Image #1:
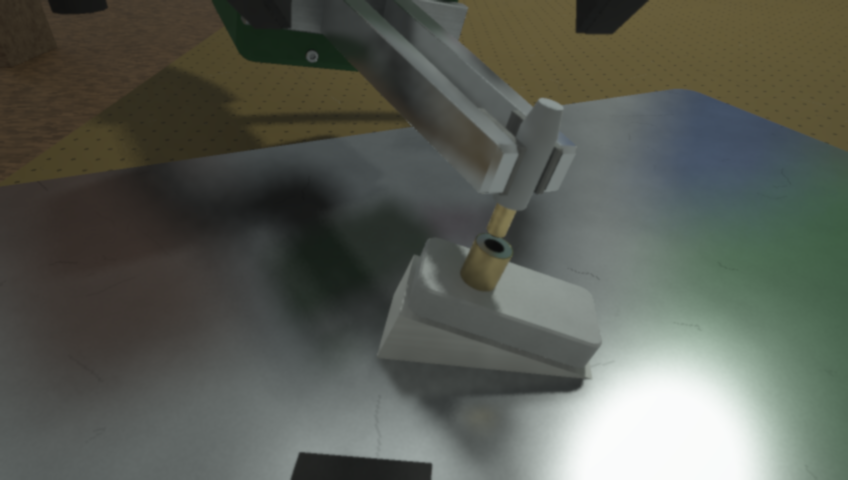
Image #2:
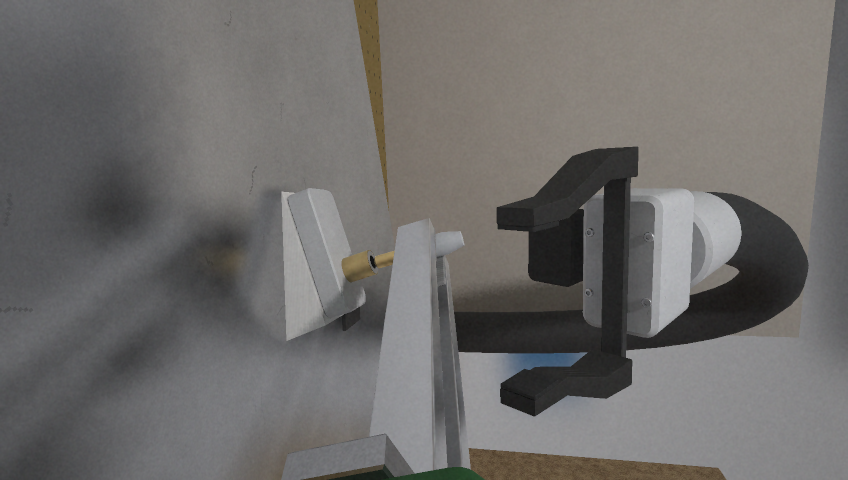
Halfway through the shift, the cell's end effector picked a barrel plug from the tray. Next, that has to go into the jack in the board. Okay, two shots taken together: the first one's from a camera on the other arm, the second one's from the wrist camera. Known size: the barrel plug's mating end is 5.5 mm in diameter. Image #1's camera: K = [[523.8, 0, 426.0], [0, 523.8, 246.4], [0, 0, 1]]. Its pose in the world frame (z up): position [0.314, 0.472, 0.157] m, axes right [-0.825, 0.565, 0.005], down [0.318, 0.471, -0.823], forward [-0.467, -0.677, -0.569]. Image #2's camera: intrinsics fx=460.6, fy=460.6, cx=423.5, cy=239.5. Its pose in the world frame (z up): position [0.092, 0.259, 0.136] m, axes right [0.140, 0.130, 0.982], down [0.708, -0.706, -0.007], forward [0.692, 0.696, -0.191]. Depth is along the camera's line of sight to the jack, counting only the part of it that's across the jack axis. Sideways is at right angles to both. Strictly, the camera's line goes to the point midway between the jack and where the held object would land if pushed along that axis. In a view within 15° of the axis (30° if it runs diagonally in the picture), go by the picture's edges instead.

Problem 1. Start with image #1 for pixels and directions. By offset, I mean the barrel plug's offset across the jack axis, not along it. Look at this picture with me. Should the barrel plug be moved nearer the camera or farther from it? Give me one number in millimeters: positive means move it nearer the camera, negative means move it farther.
+2.5 mm
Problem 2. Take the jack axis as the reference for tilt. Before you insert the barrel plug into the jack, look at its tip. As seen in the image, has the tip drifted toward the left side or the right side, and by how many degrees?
The right side, 2.4 degrees
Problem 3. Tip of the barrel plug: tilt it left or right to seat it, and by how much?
Left by 2.4°
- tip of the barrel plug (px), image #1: (495, 233)
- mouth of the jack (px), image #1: (494, 245)
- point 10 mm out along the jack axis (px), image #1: (508, 216)
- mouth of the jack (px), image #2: (372, 262)
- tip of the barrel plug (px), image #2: (375, 262)
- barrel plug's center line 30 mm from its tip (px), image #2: (443, 243)
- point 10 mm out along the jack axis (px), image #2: (394, 254)
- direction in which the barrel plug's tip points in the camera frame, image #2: [-0.94, 0.27, 0.20]
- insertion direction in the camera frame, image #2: [-0.93, 0.31, 0.20]
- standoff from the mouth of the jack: 2.1 mm
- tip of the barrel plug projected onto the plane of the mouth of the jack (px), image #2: (371, 264)
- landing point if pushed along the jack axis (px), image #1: (492, 239)
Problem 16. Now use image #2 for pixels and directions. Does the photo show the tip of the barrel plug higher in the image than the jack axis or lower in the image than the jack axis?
lower
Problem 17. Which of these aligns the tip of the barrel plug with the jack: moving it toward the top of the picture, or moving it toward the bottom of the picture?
up
